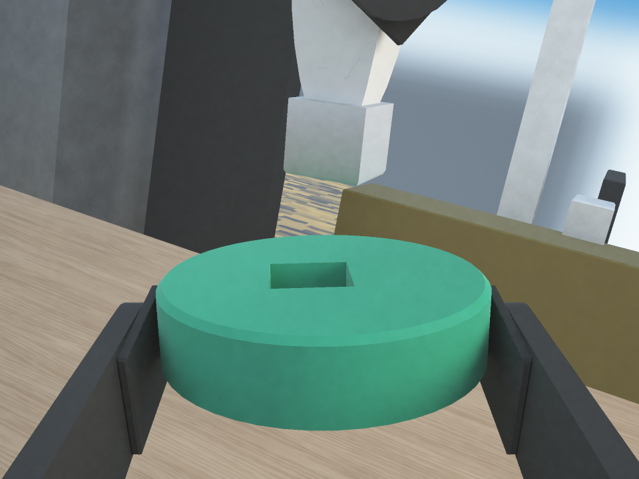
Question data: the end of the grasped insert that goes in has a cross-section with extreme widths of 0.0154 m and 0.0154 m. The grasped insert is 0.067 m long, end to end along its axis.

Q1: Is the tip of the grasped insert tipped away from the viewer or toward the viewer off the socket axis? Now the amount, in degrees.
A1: Away, 3°
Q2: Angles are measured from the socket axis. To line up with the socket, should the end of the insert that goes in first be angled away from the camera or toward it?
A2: toward
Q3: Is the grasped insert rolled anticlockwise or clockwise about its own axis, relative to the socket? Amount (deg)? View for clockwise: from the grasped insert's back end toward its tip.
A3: Clockwise, 28°
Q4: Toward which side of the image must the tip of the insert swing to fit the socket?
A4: Right
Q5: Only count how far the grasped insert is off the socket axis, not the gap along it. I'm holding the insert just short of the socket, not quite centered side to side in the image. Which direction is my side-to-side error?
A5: Rightward.
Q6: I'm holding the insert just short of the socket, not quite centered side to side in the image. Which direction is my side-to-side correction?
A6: Leftward.
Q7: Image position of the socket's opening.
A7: (309, 274)
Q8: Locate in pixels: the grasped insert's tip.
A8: (335, 173)
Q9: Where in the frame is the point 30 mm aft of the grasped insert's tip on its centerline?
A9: (351, 13)
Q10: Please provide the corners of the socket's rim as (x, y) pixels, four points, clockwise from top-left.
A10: (270, 264), (346, 261), (354, 286), (268, 288)
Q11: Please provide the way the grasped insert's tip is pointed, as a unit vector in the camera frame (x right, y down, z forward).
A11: [-0.09, 0.95, 0.30]
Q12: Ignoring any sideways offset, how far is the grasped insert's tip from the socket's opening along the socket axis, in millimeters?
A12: 20.8 mm
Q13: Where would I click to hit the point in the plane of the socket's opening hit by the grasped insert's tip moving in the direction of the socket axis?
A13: (336, 273)
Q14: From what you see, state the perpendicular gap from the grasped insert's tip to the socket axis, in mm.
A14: 5.4 mm
